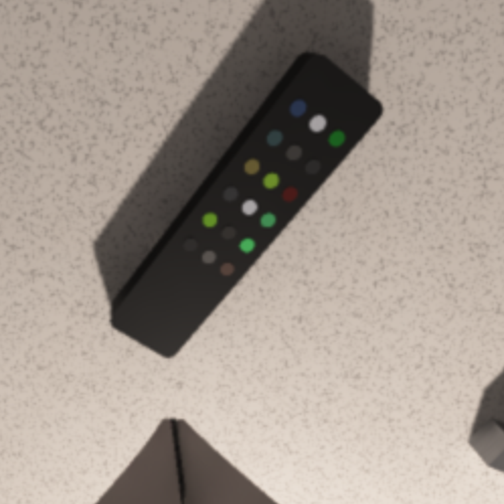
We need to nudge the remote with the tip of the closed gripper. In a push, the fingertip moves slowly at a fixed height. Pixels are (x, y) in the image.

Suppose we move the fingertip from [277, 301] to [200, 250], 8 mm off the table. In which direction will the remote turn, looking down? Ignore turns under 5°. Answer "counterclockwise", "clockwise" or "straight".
clockwise
